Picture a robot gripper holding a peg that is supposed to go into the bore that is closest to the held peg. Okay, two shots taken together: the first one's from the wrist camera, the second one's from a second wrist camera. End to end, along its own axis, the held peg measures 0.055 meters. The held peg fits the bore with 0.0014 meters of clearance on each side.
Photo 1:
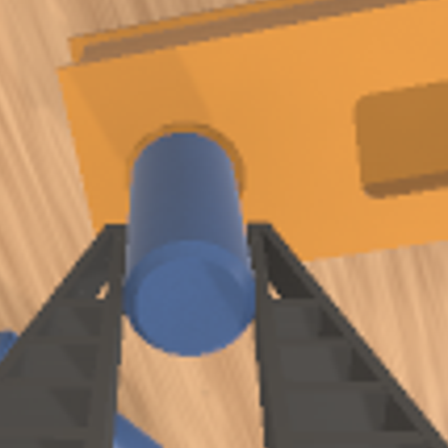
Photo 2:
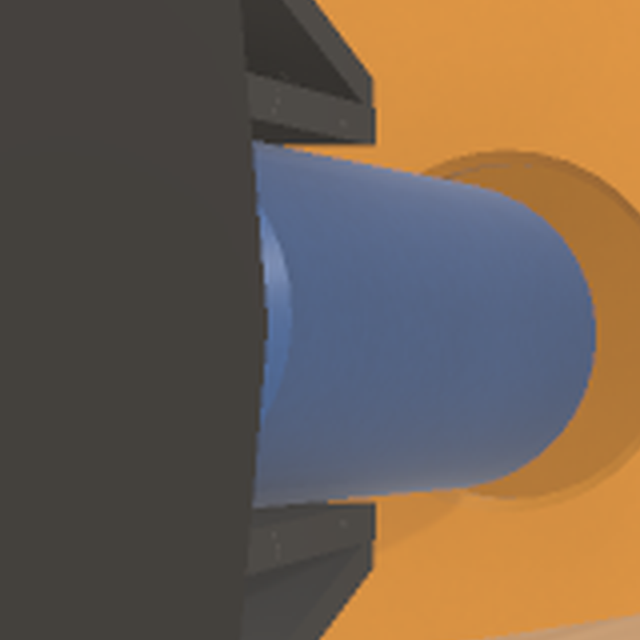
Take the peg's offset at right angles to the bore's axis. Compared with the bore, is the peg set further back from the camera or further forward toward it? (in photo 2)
Further back
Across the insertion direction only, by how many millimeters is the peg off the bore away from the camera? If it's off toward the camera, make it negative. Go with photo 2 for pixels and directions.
+2 mm
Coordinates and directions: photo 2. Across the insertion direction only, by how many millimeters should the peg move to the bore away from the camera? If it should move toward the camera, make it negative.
-2 mm
